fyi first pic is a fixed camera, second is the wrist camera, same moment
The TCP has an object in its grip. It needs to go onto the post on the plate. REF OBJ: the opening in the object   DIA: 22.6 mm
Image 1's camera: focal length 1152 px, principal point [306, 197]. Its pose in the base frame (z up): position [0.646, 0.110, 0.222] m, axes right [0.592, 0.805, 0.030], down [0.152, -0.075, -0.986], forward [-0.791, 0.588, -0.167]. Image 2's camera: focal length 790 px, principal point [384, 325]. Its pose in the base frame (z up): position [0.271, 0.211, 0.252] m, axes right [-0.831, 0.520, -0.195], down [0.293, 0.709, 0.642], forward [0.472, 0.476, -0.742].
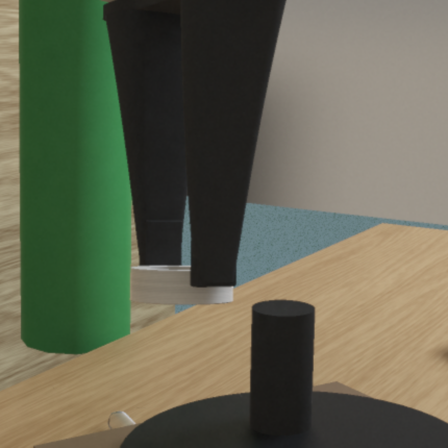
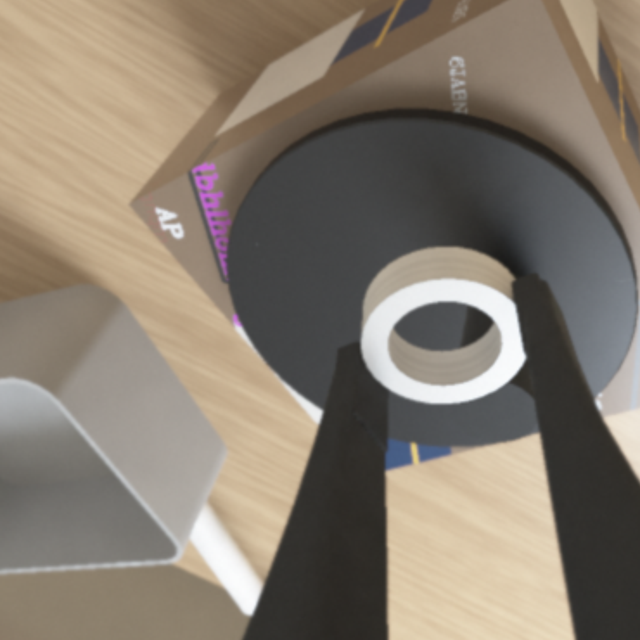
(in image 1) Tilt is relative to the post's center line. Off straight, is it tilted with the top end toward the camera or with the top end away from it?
Top away
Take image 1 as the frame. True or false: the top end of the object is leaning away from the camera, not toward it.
True
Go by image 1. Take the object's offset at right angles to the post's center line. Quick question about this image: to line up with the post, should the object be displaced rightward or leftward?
It should be displaced rightward.
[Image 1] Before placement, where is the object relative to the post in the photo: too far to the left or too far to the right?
It's too far to the left.
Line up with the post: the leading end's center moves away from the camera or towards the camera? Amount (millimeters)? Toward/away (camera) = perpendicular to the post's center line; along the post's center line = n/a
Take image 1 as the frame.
away, 14 mm
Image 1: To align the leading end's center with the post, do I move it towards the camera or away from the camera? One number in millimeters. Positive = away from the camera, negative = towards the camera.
14
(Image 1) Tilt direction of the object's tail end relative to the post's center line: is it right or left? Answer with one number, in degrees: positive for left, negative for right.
0
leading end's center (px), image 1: [181, 300]
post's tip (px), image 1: [283, 307]
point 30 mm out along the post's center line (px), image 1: [286, 219]
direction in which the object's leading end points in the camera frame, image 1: [-0.02, 1.00, -0.01]
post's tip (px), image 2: [493, 412]
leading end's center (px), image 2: [442, 311]
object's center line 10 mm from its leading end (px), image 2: [444, 344]
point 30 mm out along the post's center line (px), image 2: [479, 517]
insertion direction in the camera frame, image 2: [0.20, -0.64, 0.74]
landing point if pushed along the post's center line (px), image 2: [446, 295]
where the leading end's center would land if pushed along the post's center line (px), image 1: [181, 317]
